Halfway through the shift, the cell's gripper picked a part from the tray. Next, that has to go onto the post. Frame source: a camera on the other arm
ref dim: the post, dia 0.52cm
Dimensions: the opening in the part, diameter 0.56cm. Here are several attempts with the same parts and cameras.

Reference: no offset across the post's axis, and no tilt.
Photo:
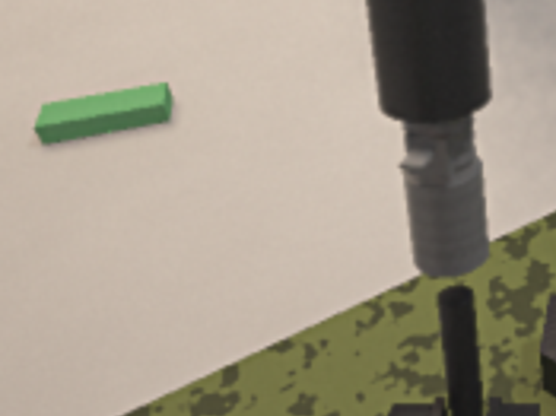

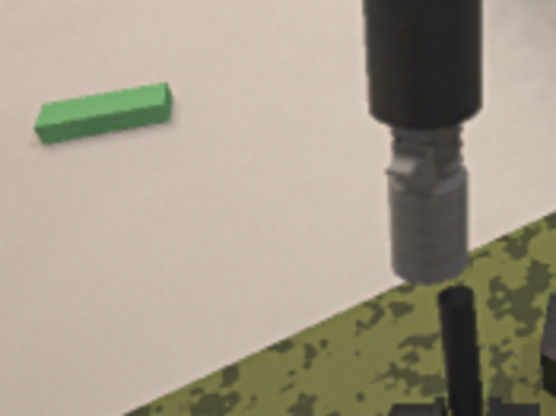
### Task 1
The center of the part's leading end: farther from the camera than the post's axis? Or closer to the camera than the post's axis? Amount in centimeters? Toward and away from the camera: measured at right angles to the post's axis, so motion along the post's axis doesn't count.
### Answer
0.03 cm closer
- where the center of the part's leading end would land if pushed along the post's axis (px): [434, 300]
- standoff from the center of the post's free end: 0.61 cm

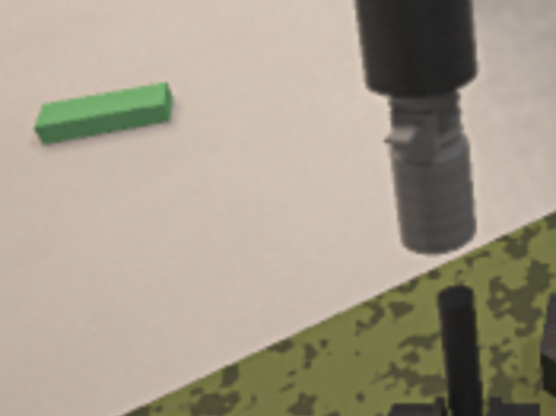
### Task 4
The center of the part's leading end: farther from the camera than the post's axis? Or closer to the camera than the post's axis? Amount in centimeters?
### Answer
0.16 cm farther
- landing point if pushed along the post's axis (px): [444, 290]
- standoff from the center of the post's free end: 0.92 cm

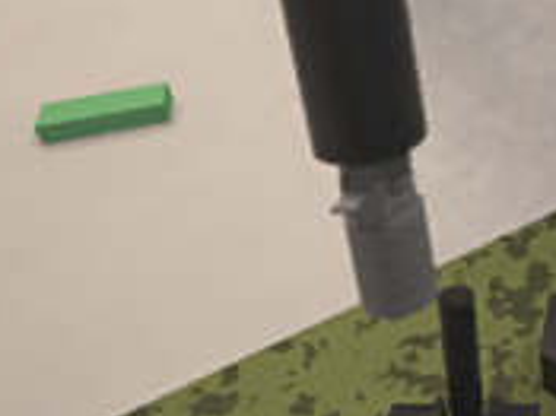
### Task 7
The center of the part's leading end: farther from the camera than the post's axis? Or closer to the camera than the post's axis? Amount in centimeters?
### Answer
0.19 cm closer
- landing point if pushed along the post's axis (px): [402, 313]
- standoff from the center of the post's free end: 0.26 cm

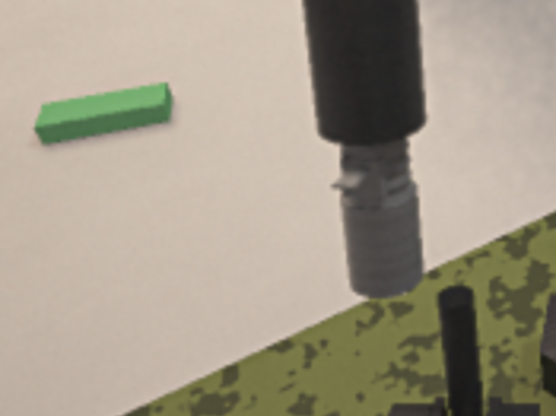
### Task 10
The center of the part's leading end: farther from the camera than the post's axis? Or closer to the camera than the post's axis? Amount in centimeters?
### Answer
0.47 cm farther
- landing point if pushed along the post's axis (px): [388, 287]
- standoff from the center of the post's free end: 0.13 cm

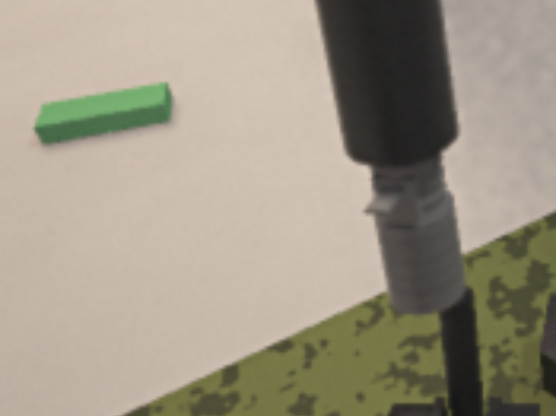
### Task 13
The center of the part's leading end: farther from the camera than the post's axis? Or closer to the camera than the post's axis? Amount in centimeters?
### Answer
0.17 cm closer
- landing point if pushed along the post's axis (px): [429, 307]
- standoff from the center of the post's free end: 0.26 cm

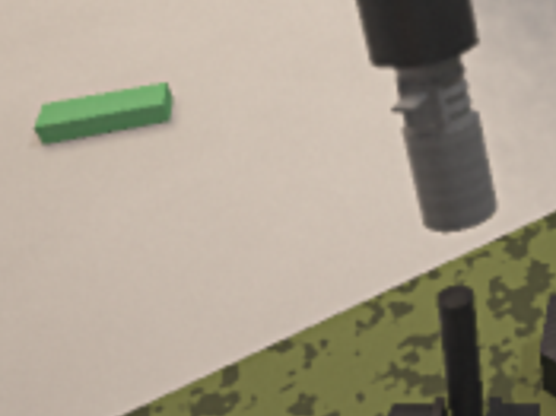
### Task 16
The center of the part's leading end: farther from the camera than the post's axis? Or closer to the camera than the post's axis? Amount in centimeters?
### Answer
0.20 cm farther
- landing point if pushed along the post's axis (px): [467, 285]
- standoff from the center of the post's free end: 1.16 cm

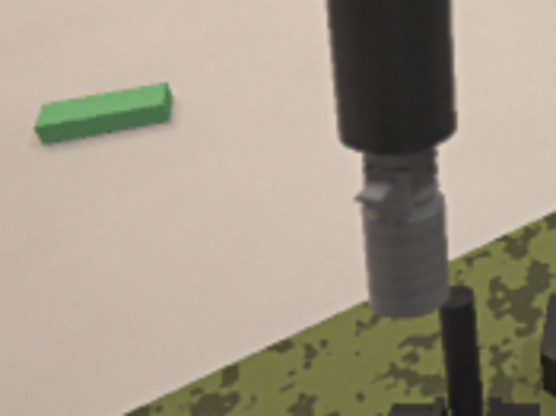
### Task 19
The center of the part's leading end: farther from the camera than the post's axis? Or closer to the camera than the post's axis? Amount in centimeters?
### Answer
0.53 cm closer
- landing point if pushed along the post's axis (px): [413, 326]
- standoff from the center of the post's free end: 0.48 cm
